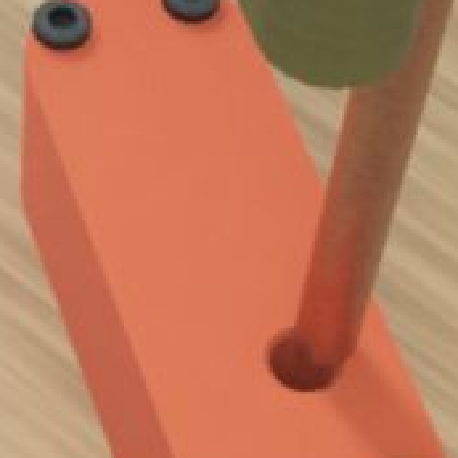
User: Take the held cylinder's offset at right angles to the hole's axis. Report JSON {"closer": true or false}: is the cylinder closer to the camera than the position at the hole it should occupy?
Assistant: {"closer": false}
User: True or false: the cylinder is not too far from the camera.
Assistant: False
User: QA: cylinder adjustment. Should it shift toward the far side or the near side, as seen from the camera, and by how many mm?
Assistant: Near side, 2.2 mm
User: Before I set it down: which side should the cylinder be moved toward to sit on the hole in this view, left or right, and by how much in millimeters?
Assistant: Left, 1.6 millimeters
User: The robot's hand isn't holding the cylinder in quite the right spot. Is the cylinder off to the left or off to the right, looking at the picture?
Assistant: It's off to the right.
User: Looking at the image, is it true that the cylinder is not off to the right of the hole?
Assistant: No
